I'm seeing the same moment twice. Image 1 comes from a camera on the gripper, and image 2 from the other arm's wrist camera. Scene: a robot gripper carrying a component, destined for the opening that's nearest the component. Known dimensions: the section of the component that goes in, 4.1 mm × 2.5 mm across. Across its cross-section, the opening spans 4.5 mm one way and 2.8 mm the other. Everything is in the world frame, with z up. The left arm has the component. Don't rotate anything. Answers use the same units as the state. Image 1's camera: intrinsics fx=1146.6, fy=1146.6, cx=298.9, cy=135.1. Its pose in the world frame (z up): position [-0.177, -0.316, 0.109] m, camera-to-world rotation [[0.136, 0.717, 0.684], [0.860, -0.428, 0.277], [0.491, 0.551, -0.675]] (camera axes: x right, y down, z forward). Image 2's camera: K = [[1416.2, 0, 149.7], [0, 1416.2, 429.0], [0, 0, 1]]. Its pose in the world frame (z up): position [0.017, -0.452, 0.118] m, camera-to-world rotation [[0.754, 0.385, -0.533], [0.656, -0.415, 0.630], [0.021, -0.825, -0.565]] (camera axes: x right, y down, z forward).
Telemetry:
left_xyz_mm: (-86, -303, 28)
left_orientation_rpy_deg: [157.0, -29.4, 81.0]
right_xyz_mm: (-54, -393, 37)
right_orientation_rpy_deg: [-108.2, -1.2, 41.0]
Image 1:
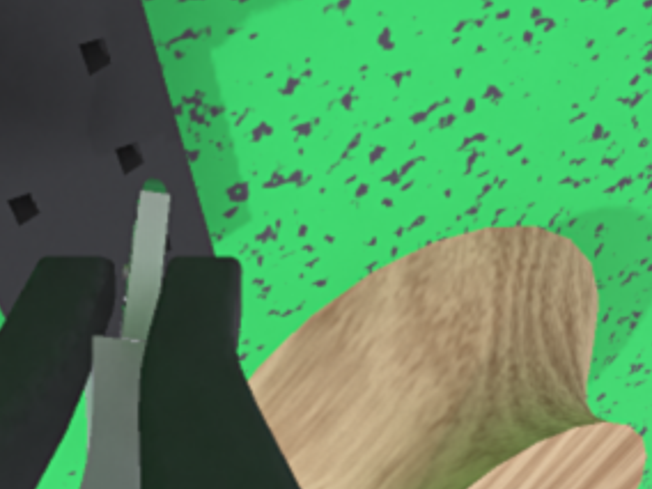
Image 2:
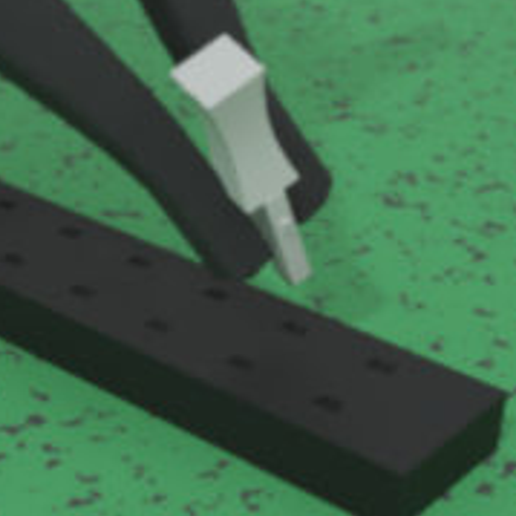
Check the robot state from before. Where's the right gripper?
(-54, -393, 37)

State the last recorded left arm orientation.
[157.0, -29.4, 81.0]

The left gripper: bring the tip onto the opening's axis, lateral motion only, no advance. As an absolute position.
(-85, -303, 28)

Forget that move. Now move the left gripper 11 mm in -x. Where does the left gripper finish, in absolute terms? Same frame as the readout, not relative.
(-97, -303, 28)
